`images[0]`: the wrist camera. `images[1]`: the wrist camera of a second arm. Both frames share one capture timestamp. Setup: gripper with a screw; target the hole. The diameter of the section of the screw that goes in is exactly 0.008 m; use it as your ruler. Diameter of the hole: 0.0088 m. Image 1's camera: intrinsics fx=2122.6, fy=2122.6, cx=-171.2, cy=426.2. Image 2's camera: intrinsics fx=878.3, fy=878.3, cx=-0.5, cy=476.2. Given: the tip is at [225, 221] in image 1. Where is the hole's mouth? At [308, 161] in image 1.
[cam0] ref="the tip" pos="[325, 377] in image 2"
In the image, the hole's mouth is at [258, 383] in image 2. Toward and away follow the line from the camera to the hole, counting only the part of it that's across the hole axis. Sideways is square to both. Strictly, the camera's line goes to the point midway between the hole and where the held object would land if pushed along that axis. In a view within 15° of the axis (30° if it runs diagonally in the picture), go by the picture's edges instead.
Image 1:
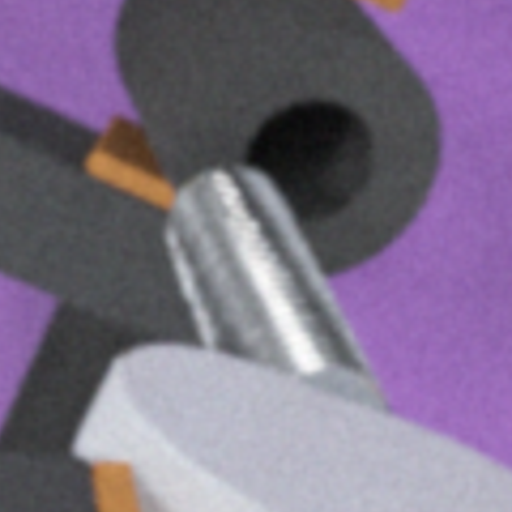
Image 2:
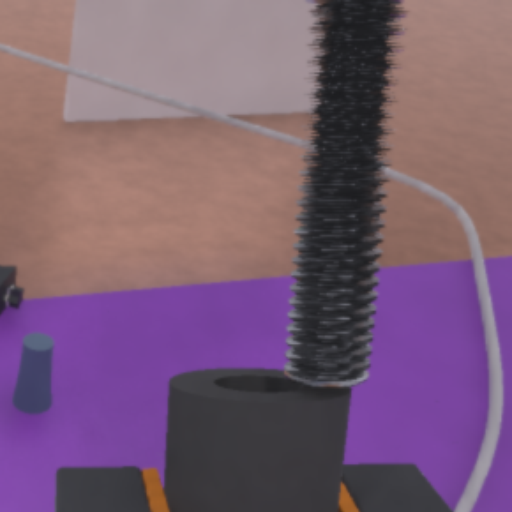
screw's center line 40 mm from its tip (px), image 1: [347, 497]
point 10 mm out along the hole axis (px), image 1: [347, 223]
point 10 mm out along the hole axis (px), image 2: [266, 282]
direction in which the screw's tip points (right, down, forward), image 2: [0.05, 0.92, 0.38]
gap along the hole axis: 1.3 mm
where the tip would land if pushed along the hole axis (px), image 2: [324, 390]
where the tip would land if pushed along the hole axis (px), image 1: [221, 212]
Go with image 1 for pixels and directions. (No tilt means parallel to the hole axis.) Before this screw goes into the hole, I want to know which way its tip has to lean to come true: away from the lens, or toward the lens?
Toward the lens
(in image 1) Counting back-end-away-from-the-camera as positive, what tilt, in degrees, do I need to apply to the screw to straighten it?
6 degrees
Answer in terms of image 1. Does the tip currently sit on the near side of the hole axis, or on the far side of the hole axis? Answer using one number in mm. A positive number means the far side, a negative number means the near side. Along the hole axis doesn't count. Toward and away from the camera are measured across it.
0.1
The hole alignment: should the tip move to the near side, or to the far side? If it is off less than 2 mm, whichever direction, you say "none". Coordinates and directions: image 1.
none
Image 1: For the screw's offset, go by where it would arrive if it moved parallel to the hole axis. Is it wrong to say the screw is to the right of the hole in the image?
Yes
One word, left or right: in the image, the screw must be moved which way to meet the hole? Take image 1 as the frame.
right
